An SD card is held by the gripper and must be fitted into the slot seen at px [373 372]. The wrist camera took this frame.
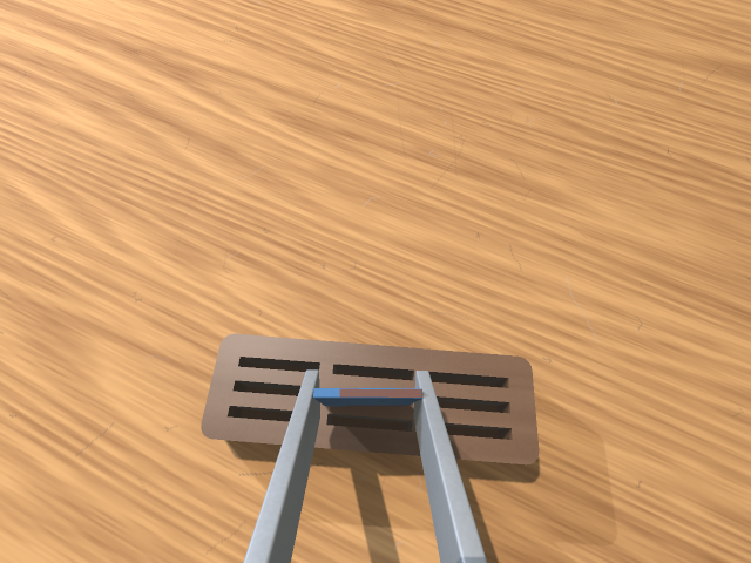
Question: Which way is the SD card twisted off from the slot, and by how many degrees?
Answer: Counterclockwise, 4°

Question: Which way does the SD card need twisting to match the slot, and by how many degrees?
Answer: Clockwise, 4°

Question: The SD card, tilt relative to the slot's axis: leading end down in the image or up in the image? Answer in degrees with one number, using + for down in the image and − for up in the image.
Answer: -2

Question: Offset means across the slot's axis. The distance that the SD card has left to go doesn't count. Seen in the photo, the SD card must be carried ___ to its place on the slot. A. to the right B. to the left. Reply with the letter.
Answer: A

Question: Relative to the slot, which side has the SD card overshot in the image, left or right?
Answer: Left

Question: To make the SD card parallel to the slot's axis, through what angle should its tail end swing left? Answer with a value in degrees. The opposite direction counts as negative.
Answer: 1

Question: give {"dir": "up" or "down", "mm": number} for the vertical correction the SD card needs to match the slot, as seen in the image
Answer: {"dir": "up", "mm": 9}

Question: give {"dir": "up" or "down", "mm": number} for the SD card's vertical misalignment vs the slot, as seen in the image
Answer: {"dir": "down", "mm": 9}

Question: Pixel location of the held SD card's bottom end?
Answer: (365, 402)

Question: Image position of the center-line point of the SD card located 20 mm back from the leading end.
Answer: (367, 397)

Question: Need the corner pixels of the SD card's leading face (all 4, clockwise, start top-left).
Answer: (325, 398), (405, 399), (405, 406), (324, 406)

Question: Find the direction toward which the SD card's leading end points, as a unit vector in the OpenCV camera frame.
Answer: [-0.04, 0.36, 0.93]

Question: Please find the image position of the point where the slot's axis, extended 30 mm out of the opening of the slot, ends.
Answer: (375, 350)

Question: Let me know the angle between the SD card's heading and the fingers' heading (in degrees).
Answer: 37

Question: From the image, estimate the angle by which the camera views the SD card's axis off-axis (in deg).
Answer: 4

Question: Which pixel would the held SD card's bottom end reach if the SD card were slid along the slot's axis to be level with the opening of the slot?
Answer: (365, 402)
